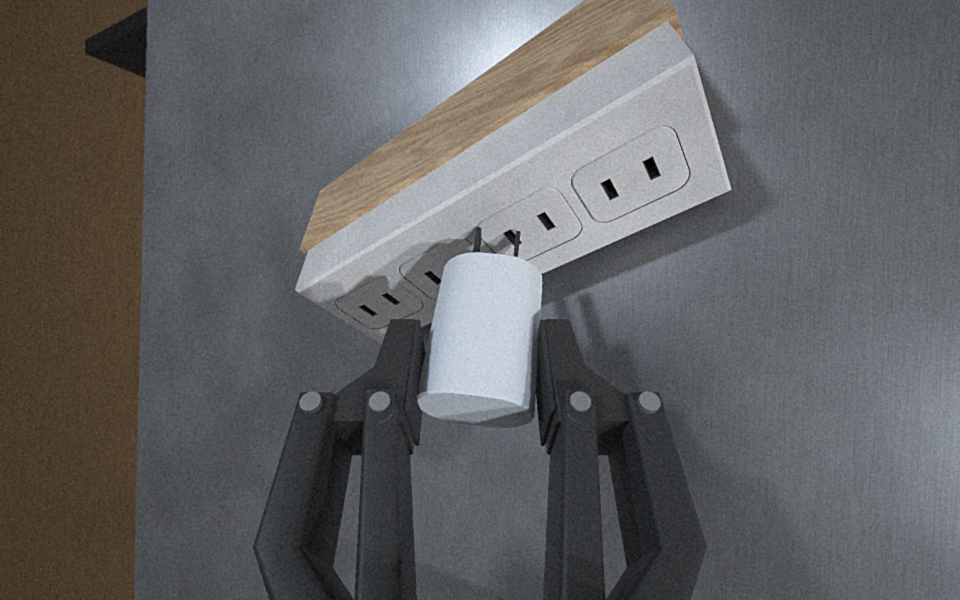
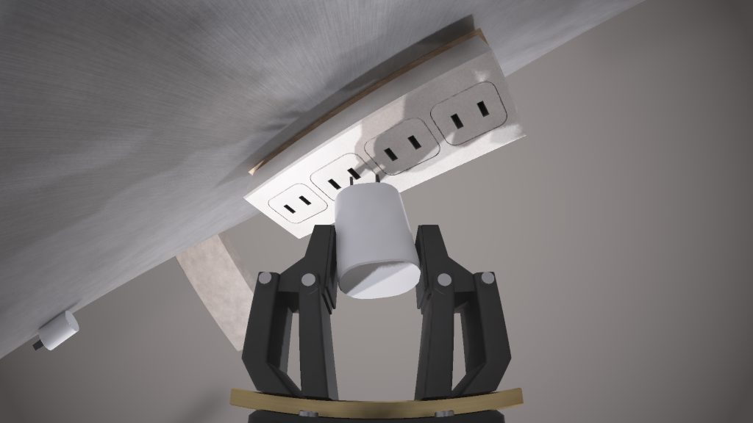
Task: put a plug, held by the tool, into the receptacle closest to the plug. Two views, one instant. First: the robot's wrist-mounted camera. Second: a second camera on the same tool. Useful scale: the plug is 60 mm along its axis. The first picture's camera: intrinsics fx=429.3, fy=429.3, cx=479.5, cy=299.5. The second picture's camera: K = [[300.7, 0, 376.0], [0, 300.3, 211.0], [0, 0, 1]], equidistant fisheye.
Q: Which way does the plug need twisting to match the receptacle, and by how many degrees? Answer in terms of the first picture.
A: Counterclockwise, 35°
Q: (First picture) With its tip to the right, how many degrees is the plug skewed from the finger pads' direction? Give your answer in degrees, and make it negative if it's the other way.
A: 7
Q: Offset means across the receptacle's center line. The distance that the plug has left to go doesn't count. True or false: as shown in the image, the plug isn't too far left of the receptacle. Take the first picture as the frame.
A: False
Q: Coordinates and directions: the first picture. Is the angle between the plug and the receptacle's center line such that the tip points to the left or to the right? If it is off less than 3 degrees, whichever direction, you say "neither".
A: Right
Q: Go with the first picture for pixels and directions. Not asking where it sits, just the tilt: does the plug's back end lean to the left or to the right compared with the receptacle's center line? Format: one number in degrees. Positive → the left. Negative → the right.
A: 9
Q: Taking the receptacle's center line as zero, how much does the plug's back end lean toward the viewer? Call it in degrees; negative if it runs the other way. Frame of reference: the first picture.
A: -5
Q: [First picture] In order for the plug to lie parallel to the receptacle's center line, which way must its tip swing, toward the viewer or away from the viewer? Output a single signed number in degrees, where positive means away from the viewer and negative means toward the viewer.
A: 5
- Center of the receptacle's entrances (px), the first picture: [529, 230]
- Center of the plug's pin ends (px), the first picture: [498, 234]
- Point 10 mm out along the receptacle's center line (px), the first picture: [531, 251]
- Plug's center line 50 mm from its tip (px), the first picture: [479, 375]
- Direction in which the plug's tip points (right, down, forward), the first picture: [0.13, -0.83, 0.54]
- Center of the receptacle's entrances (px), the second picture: [344, 179]
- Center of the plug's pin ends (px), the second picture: [364, 180]
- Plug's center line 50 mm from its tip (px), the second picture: [377, 259]
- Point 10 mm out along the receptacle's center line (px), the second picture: [342, 193]
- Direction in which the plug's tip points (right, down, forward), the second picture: [-0.13, -0.68, 0.73]
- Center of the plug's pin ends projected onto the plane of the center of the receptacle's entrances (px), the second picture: [364, 178]
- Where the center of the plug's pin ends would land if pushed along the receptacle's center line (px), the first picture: [498, 231]
